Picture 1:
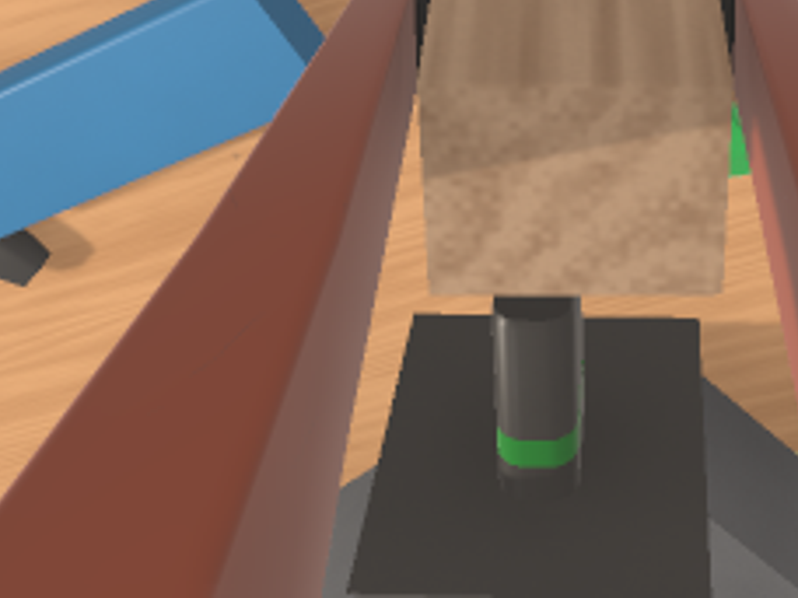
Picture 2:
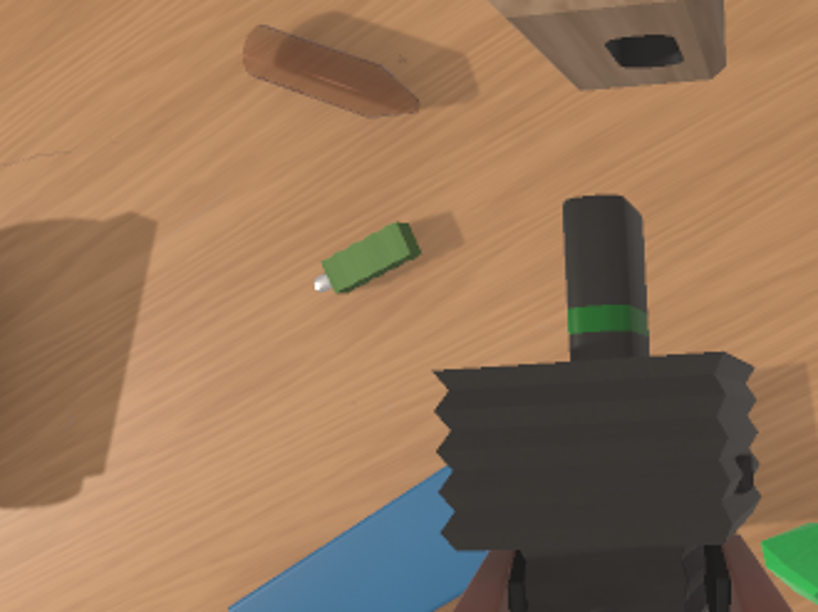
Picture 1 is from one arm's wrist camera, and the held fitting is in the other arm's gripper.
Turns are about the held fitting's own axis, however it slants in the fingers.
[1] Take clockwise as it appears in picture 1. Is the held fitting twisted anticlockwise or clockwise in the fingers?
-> Clockwise

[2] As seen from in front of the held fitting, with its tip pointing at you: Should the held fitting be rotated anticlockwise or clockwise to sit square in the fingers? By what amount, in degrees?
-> 13° anticlockwise

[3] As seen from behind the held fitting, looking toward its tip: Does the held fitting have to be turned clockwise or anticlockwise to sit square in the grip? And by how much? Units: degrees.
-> 13° clockwise
